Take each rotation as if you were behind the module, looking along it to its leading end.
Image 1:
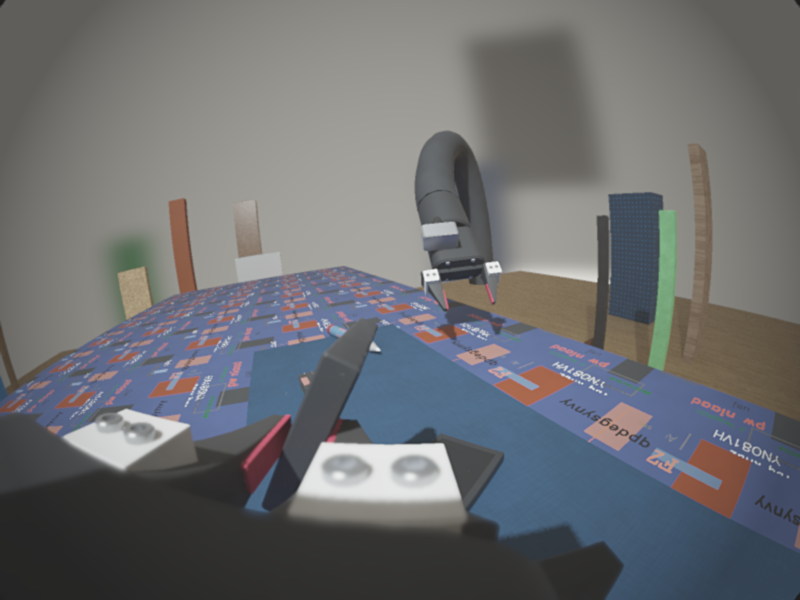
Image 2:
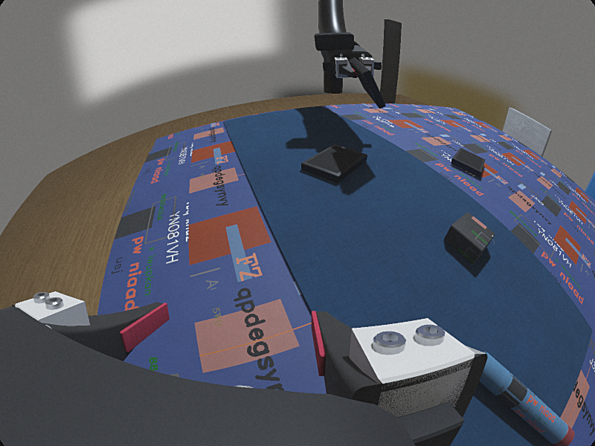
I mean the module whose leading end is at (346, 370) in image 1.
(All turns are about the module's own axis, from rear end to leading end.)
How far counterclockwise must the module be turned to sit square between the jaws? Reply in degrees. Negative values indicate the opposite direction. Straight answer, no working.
26
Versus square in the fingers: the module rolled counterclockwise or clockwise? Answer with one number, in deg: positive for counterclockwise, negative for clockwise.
-26
